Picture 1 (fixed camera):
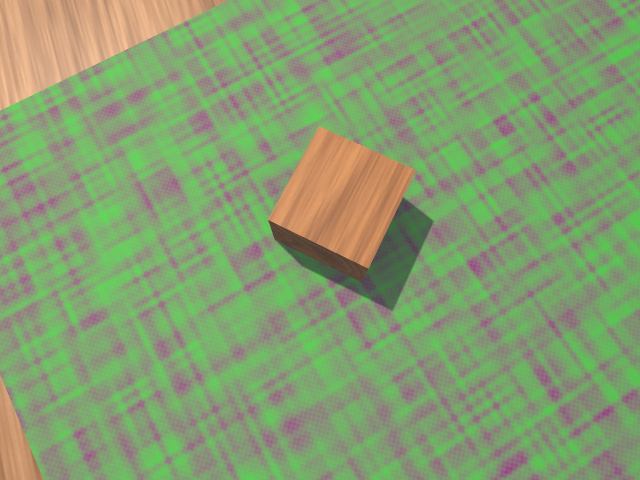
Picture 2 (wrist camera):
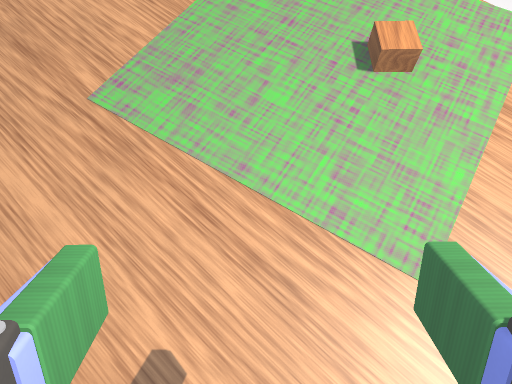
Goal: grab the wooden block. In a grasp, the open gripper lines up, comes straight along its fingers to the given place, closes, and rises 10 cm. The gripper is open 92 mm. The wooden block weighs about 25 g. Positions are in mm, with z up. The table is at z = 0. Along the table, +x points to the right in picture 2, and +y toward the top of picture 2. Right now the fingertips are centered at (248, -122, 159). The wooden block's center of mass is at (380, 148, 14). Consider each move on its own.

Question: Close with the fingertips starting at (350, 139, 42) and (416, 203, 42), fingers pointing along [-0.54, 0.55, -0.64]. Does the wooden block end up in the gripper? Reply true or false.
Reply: false

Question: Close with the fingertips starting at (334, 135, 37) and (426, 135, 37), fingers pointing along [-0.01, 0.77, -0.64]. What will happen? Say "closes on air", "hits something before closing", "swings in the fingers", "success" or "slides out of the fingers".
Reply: closes on air

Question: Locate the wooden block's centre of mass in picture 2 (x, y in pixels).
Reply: (393, 46)

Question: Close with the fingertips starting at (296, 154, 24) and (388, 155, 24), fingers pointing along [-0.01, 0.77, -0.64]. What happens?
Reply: A finger hits the wooden block on the way in.

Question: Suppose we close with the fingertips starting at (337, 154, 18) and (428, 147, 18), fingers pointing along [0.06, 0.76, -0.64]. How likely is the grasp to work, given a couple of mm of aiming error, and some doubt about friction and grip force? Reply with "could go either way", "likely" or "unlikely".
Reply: likely

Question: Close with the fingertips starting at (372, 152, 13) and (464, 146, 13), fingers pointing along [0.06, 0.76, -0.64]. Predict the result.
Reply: A finger hits the wooden block on the way in.
